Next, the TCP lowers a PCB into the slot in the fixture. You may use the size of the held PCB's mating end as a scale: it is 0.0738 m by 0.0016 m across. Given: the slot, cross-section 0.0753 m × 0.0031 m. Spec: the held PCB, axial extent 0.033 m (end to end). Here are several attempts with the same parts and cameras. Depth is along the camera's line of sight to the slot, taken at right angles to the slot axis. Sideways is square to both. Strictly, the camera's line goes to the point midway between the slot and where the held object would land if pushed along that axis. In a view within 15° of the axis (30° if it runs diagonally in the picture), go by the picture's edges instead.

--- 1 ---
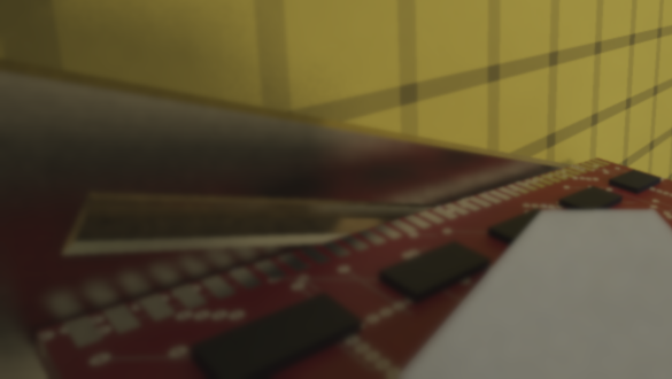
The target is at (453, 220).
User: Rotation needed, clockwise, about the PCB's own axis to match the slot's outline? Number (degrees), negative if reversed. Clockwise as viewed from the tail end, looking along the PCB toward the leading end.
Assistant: 16
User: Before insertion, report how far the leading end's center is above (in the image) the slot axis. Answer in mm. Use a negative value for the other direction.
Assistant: 1
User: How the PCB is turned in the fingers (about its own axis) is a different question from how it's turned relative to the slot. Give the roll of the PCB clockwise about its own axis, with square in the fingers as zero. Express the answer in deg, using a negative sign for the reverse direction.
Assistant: 13
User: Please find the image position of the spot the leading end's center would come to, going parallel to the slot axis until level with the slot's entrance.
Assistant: (446, 205)

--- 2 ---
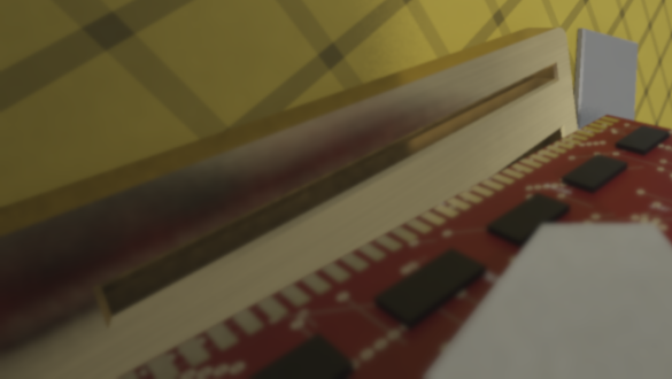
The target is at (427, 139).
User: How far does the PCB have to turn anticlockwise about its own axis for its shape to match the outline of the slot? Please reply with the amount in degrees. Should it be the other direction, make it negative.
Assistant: 2
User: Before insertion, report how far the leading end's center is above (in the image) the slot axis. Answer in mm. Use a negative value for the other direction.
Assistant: -8
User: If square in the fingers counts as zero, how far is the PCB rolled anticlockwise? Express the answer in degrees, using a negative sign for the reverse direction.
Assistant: 0
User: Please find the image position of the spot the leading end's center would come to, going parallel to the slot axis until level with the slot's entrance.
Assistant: (396, 188)

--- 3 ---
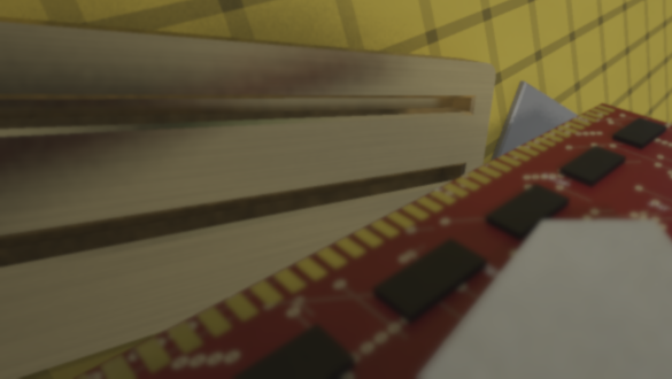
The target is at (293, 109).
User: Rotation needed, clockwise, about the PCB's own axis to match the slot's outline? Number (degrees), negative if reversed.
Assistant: 16
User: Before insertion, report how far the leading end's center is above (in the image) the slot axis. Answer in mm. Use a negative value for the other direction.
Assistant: -2
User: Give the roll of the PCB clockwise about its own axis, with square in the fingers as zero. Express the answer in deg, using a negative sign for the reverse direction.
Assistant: 0
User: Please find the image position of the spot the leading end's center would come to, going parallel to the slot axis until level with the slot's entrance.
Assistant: (327, 139)

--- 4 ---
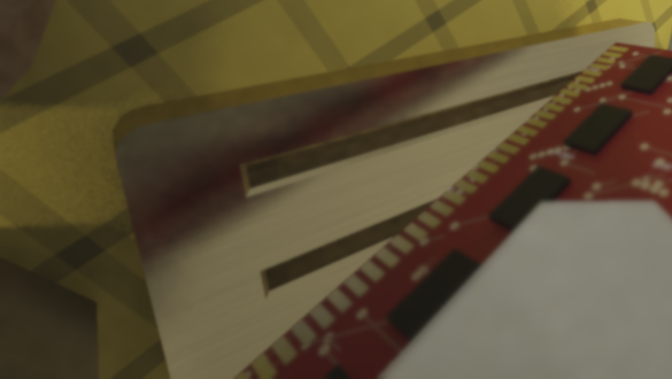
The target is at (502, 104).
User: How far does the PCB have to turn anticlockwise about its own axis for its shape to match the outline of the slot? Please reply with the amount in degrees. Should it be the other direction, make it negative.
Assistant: -20
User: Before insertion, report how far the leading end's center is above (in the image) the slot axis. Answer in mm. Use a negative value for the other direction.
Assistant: -13
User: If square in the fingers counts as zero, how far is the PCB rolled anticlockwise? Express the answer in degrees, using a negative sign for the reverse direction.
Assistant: 20
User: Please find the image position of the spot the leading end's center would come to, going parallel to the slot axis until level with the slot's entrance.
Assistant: (416, 151)

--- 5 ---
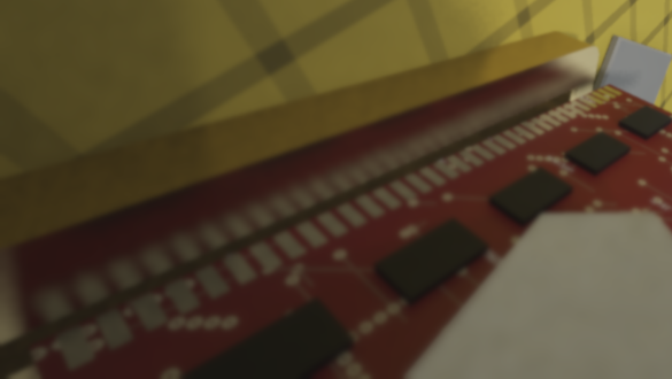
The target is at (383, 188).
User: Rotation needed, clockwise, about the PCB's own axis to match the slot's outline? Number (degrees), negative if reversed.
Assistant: 0
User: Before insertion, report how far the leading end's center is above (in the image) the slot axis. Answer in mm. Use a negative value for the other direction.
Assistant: 7
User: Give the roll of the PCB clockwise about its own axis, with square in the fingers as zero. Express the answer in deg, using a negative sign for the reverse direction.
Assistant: 0
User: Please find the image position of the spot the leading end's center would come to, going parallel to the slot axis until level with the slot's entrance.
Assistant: (449, 154)

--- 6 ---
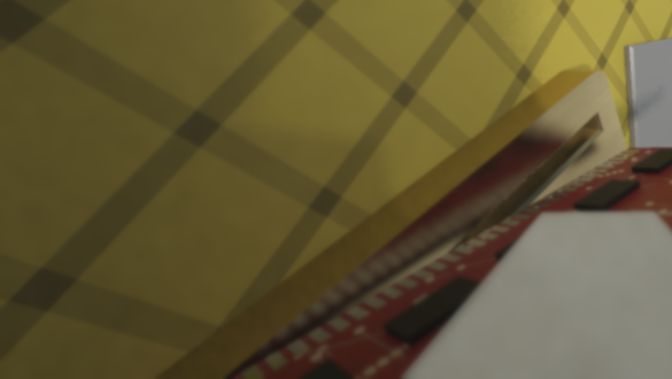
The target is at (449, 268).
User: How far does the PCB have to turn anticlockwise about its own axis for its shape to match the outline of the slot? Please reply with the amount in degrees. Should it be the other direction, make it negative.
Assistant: 14
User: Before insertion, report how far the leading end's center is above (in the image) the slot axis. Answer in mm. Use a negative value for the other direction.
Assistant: 4
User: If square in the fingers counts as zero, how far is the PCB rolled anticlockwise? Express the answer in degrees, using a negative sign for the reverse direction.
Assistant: 1
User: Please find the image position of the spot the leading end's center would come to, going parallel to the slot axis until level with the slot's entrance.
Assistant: (466, 239)
